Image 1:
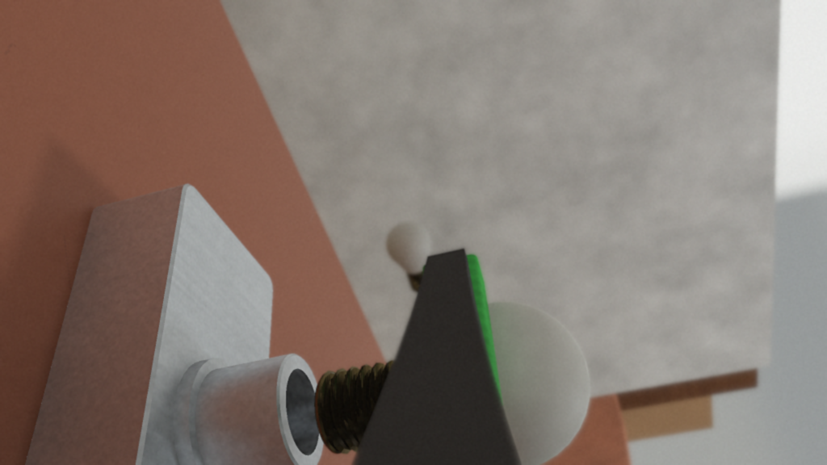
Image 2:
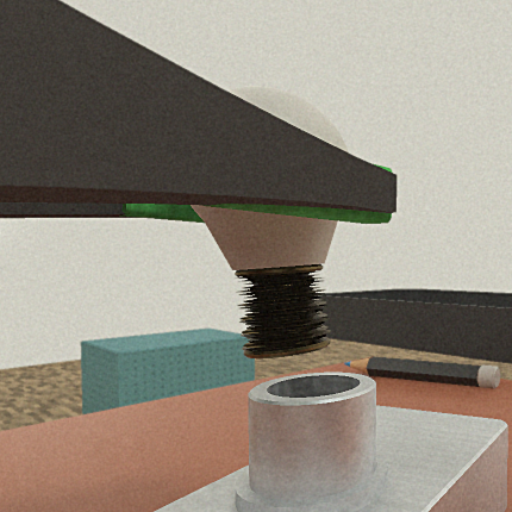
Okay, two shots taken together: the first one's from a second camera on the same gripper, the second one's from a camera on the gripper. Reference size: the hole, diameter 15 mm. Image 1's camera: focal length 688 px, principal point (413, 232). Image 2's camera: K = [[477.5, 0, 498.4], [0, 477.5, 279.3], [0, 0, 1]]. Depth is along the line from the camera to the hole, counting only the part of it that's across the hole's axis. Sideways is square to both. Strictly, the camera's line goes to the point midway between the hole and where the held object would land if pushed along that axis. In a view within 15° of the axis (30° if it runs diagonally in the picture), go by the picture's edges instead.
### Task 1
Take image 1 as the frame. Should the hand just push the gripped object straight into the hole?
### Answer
Not yet. Tilt the gripped object's tail end 5° away from the camera, pivoting on its leading end. Shift the gripped object 1.1 mm up in the image and 3.9 mm away from the camera. Then slide it straight in.
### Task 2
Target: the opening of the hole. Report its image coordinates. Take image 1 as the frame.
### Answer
(303, 411)
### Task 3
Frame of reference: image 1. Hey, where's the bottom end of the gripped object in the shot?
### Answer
(331, 412)
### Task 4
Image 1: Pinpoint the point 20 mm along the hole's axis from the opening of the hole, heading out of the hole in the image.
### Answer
(413, 390)
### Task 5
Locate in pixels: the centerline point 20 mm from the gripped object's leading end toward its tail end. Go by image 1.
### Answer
(445, 393)
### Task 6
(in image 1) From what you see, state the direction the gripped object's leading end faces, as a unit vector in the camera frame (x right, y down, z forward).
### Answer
[-0.94, 0.22, 0.25]
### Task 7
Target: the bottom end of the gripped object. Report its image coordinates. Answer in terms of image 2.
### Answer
(288, 349)
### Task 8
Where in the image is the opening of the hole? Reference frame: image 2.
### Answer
(314, 385)
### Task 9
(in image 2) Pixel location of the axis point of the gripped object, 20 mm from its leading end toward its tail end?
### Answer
(276, 230)
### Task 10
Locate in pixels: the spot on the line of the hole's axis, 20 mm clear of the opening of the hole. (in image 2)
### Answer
(313, 269)
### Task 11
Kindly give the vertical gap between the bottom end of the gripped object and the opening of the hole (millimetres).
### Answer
6.4
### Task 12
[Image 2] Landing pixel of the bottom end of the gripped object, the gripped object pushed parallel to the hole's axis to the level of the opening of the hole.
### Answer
(289, 387)
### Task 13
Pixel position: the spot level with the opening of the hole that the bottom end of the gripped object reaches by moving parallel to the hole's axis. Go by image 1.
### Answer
(295, 419)
